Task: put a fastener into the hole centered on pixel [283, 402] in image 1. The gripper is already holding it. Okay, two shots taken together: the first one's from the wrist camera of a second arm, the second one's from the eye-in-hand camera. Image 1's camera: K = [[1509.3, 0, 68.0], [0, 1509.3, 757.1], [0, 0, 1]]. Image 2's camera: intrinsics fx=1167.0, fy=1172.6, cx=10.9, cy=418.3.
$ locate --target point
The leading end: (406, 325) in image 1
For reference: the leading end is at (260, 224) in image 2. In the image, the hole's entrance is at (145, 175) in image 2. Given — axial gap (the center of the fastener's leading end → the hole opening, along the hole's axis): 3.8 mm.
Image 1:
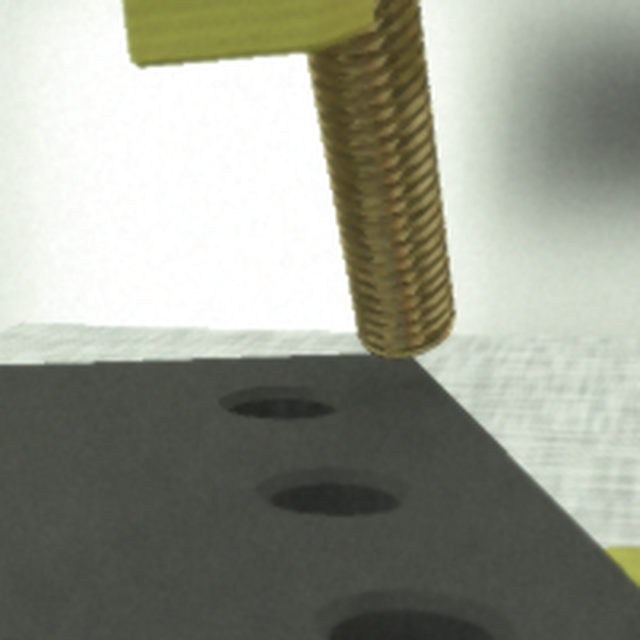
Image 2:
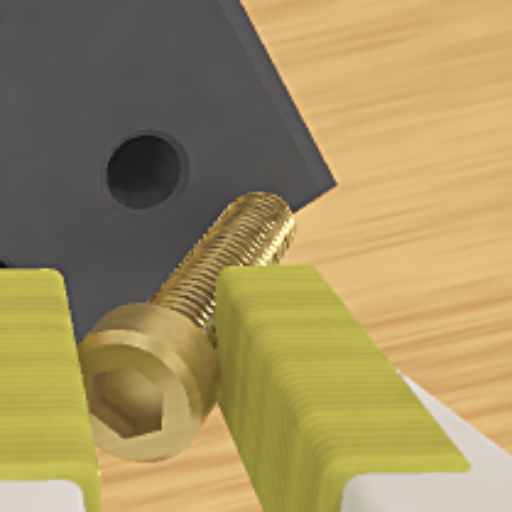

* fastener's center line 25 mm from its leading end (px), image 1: (364, 44)
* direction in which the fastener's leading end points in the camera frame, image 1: [0.29, 0.52, 0.81]
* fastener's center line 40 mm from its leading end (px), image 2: (130, 398)
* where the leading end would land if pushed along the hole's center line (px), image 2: (249, 212)
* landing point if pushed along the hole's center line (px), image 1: (402, 374)

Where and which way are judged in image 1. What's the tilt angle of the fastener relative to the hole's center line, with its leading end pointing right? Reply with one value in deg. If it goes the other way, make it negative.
+10.5

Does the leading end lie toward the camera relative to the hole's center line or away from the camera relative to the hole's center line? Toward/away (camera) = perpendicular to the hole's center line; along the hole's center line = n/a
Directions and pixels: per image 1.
away

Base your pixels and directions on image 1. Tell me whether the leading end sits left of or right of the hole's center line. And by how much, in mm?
right, 9 mm

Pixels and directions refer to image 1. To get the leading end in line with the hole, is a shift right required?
no

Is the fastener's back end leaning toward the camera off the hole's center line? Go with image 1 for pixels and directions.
yes

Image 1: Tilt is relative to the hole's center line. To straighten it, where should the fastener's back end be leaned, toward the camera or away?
It should be leaned away from the camera.
